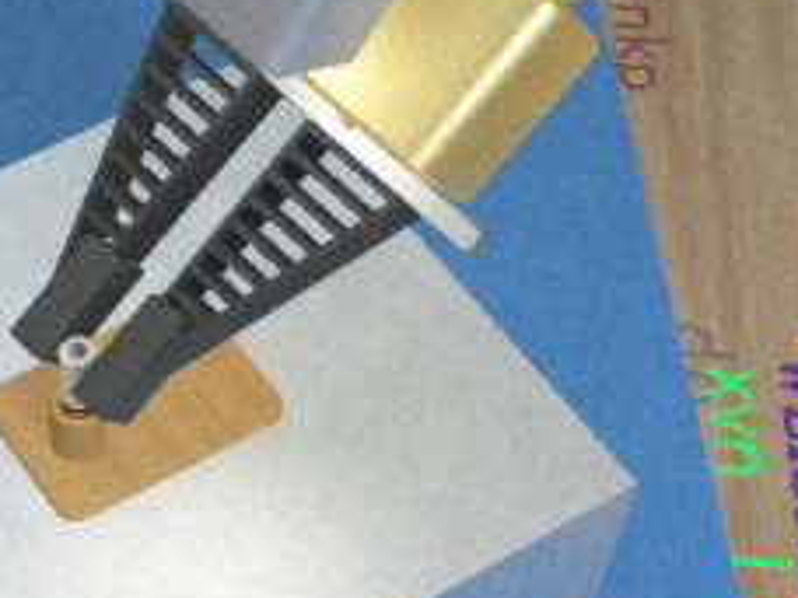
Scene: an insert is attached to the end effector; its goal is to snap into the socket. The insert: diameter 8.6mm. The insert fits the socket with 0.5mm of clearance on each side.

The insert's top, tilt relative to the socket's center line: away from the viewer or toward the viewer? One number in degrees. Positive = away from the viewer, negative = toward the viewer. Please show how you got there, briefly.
Tip at [80, 394]
10 mm back along its center line: [78, 365]
If it were straight, that would be at [81, 368]
The difference has a component of 2.8 px away from the viewer
At about 3.6 px/mm, that's 2.8 / 3.6 = 0.8 mm
Its top leans asin(0.8 / 10) = 5° that way, so its tip points toward the viewer
Answer: +5
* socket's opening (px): [79, 403]
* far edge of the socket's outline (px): [79, 386]
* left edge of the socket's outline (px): [58, 402]
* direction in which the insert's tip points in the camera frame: [0.03, 0.65, 0.76]
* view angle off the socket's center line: 35 degrees
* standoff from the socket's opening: 3.3 mm
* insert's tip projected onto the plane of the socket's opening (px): [80, 402]
